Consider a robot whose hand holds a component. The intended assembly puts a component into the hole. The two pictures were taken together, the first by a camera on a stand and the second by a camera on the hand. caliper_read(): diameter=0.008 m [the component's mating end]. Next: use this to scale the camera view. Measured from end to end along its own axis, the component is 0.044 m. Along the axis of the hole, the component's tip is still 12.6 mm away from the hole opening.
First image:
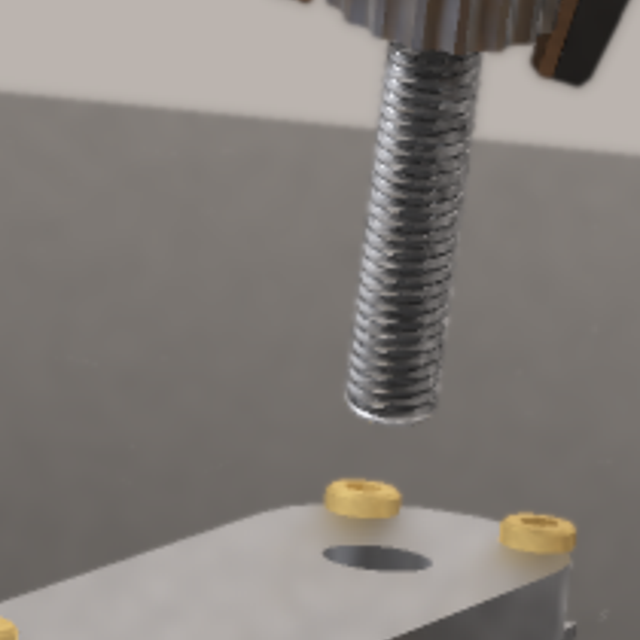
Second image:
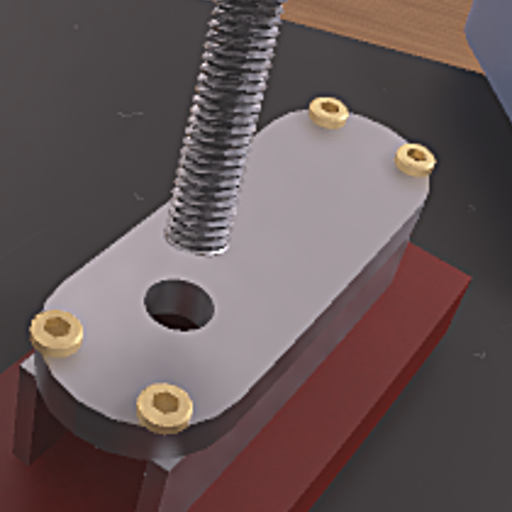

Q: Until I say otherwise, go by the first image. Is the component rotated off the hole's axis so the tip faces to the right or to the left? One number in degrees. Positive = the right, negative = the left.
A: -1

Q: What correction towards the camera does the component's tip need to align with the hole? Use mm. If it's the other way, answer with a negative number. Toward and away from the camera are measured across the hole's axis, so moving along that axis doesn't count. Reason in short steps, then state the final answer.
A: The first image: tip at x=390, y=403, hole at x=377, y=558
The second image: tip at x=195, y=242, hole at x=179, y=304
Let g be the gap along the axis, d the offset away from the first image's camera, and s the offset to the right in the first image
s ≈ -0.2 mm
In the first image it looks 12.7 mm out along the axis: 0.97 g + 0.22 d = 12.7
In the second image it looks 7.6 mm out along the axis: 0.7 g - 0.71 d + 0.02 s = 7.6
Solving: g = 12.7 mm, d = 1.8 mm
Answer: 1.8

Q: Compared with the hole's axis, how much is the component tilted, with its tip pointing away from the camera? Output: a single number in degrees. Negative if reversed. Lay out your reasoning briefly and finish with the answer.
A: If it were straight, the component would be seen about 79° from end-on
It's seen about 60° from end-on
Its tail end leans 79 - 60 = 19° nearer to the camera, so its tip points further from the camera
Answer: 19

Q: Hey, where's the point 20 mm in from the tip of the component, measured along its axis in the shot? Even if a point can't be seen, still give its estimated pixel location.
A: x=417, y=189

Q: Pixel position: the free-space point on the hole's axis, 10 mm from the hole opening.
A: x=389, y=439

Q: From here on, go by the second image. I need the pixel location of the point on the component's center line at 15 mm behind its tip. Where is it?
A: x=222, y=125

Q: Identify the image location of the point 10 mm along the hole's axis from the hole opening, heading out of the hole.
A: x=192, y=248

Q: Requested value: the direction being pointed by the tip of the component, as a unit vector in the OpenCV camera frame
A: [-0.22, 0.94, 0.24]

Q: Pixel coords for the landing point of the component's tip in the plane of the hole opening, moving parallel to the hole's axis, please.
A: x=178, y=314

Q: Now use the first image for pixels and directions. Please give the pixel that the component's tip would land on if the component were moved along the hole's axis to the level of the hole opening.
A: x=375, y=553
